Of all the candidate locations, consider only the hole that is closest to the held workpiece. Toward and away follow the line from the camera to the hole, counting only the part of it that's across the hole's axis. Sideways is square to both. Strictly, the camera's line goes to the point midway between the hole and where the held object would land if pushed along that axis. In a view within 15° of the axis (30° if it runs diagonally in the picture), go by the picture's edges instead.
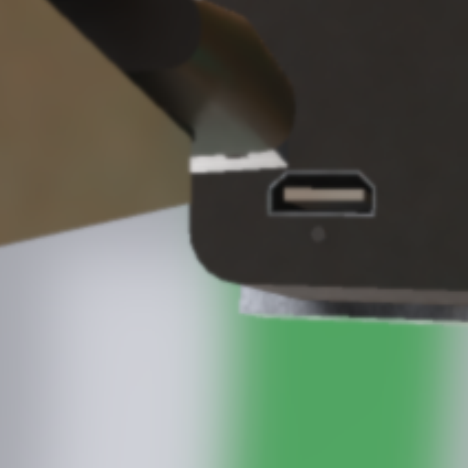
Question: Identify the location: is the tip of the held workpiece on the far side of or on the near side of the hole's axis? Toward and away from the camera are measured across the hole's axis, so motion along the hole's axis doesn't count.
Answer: Near side

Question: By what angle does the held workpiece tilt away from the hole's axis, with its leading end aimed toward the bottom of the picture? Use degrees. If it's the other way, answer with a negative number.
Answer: 8

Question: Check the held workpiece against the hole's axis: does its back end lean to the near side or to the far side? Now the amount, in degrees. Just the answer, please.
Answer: Near side, 4°

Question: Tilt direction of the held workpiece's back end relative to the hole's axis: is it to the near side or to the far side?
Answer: Near side

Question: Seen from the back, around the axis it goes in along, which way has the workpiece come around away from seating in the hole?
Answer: Counterclockwise

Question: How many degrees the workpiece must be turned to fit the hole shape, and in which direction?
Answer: 5° clockwise
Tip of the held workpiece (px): (219, 148)
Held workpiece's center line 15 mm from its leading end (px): (161, 91)
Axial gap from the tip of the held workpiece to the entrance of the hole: 38.3 mm
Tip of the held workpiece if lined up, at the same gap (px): (184, 120)
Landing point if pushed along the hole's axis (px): (348, 214)
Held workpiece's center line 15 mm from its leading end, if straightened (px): (141, 108)
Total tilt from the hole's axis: 9°
